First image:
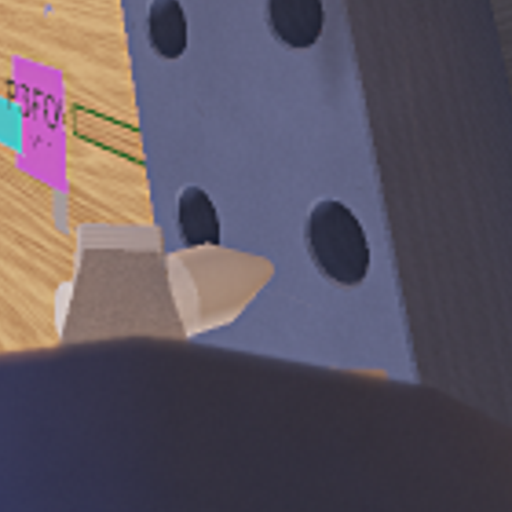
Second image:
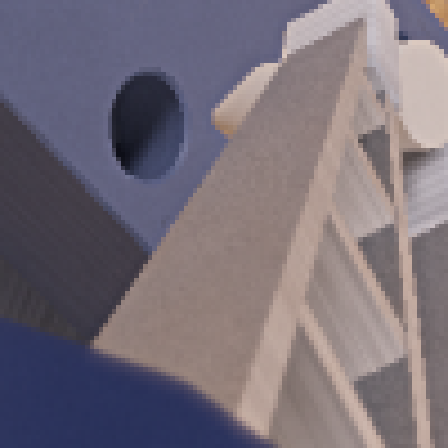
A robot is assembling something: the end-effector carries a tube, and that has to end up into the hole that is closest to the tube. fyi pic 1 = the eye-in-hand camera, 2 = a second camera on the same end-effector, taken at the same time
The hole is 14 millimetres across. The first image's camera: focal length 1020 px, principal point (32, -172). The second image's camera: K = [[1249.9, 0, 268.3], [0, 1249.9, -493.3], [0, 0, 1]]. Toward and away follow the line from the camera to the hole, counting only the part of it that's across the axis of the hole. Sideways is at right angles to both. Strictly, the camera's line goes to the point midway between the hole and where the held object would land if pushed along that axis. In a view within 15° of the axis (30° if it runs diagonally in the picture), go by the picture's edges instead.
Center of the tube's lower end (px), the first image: (267, 267)
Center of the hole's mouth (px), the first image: (335, 242)
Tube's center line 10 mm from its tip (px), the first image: (219, 281)
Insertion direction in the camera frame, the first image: [0.88, -0.02, 0.48]
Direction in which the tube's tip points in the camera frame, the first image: [0.88, -0.02, 0.48]
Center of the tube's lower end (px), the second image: (219, 118)
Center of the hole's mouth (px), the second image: (150, 126)
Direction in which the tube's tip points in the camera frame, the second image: [-0.69, 0.38, 0.61]
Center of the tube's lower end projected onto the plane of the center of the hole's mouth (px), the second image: (146, 127)
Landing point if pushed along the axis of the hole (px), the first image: (338, 246)
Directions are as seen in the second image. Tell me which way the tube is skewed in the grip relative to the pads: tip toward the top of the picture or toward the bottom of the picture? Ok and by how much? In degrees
0°
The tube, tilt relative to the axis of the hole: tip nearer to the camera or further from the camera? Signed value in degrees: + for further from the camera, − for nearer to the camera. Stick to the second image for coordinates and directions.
0
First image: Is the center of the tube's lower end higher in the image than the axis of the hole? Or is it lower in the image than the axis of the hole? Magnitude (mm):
0.7 mm lower
